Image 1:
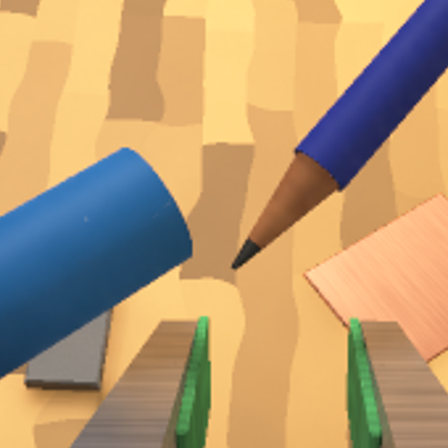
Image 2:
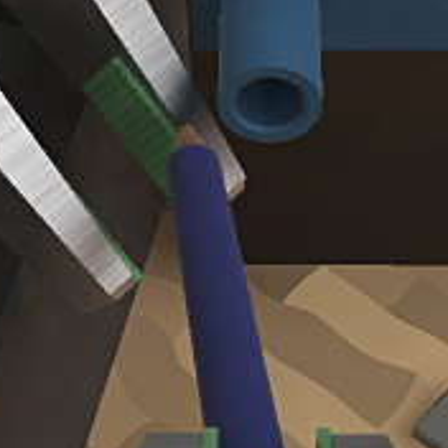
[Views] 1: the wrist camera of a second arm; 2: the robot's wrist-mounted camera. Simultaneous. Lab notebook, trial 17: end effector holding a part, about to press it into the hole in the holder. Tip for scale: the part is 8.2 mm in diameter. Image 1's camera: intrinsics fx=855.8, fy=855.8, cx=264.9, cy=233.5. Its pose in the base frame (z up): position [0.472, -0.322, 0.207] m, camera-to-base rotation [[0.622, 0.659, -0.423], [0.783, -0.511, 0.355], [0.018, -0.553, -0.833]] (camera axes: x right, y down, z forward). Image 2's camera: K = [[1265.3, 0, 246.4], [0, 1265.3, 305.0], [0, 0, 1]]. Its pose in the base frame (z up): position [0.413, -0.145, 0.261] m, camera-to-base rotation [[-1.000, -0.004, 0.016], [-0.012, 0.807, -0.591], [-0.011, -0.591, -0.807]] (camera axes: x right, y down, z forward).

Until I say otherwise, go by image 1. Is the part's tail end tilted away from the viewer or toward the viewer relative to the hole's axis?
Toward
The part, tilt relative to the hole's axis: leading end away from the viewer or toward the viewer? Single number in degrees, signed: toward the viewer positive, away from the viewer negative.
-14
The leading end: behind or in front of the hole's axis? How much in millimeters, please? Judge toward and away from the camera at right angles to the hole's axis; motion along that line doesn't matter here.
5.9 mm in front
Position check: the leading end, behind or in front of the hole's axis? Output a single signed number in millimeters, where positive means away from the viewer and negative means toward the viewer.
-5.9
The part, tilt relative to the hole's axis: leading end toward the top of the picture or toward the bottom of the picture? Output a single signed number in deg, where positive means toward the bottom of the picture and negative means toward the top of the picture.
17
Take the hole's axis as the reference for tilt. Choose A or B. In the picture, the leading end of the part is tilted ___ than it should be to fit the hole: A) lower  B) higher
A
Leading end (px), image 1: (233, 268)
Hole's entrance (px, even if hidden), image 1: (155, 204)
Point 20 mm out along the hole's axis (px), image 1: (274, 132)
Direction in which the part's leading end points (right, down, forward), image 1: [-0.65, 0.75, -0.10]
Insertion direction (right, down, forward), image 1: [-0.78, 0.51, -0.36]
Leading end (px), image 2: (184, 121)
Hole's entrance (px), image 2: (269, 106)
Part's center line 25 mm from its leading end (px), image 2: (198, 195)
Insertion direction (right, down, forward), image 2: [0.01, -0.81, 0.59]
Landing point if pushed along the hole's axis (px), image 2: (185, 110)
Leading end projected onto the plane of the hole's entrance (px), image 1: (217, 278)
